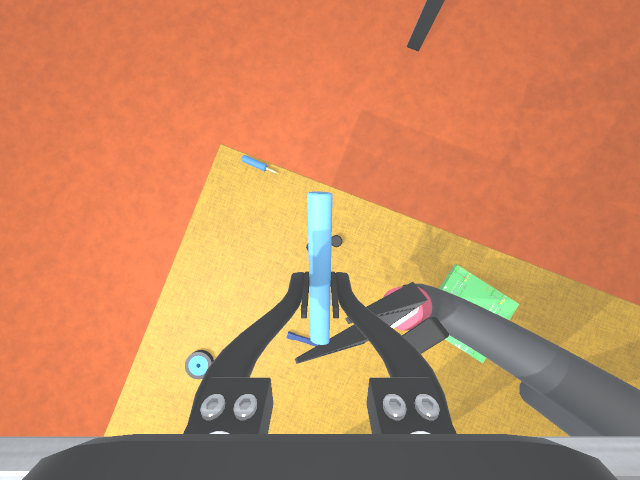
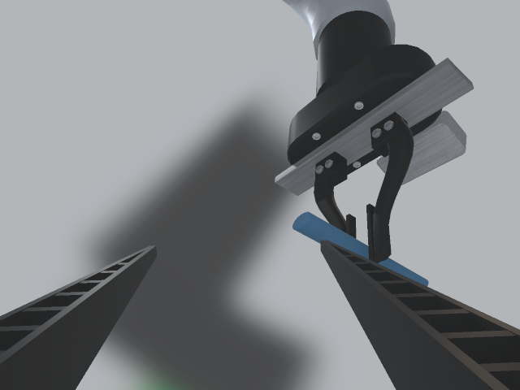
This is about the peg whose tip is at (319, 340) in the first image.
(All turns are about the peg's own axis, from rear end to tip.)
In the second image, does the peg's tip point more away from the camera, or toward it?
toward

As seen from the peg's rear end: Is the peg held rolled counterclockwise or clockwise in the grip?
clockwise

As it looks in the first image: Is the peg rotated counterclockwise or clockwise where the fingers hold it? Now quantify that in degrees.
13° clockwise

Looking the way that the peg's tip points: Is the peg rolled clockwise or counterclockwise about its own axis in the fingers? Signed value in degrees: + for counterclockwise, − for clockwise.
-13
